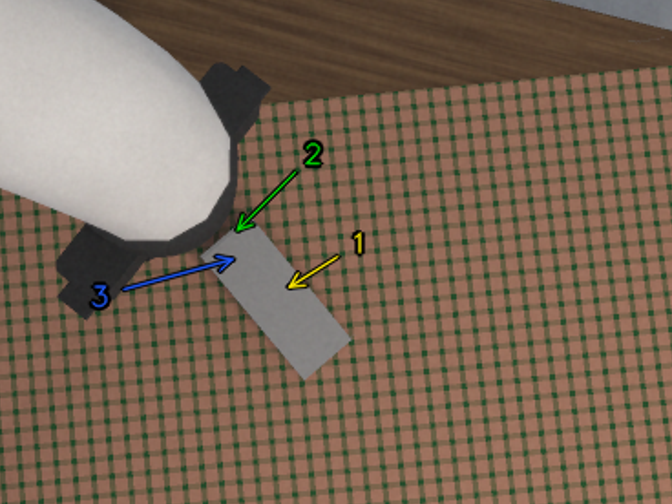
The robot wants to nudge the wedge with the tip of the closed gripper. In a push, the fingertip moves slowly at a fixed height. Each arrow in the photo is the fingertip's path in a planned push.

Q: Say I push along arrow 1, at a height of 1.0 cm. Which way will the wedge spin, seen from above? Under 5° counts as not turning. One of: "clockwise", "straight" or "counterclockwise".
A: clockwise
